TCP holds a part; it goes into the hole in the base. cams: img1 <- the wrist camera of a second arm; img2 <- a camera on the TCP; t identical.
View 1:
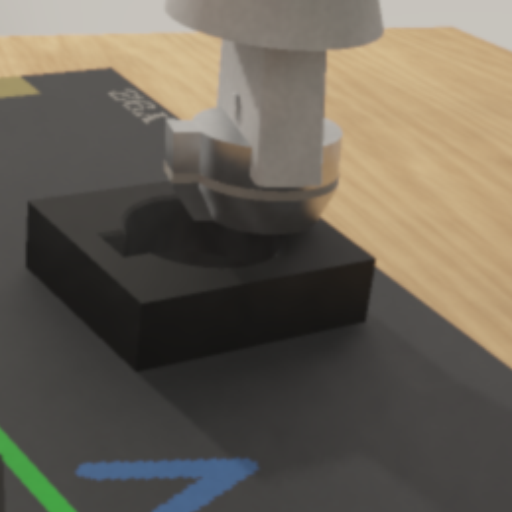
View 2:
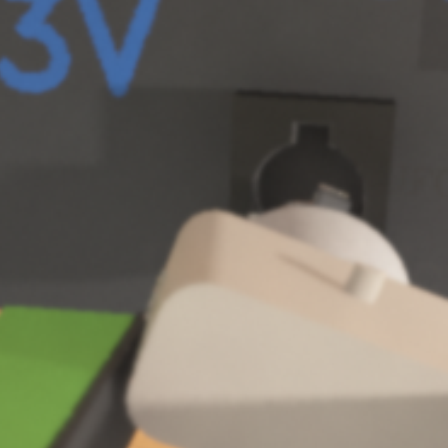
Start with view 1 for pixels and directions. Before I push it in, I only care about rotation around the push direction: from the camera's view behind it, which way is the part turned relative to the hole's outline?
Clockwise

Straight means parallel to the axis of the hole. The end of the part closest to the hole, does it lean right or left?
It leans right.

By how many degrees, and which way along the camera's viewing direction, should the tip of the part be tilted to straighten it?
5.4° away from the camera

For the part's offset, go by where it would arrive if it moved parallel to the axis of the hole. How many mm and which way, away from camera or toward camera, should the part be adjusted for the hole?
3.8 mm toward the camera.

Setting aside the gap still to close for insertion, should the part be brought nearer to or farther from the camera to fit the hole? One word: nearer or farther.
nearer

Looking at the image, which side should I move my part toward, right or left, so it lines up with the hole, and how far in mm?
Left, 5.9 mm

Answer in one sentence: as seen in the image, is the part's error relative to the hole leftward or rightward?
Its error is rightward.

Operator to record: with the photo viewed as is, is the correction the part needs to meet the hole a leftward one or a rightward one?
Leftward
